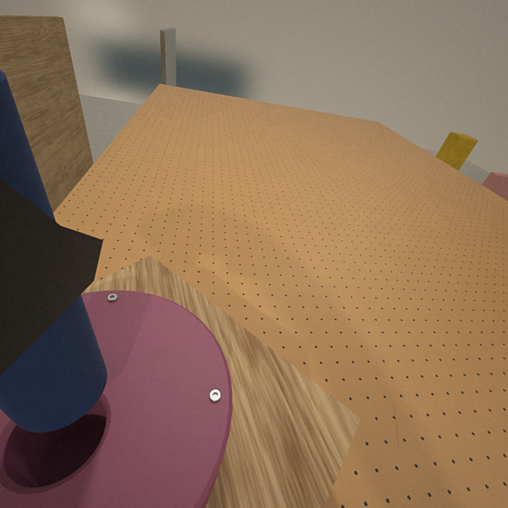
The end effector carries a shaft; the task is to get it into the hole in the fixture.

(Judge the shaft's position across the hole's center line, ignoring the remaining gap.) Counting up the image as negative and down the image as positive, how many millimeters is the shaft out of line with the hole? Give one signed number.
-9.3 mm
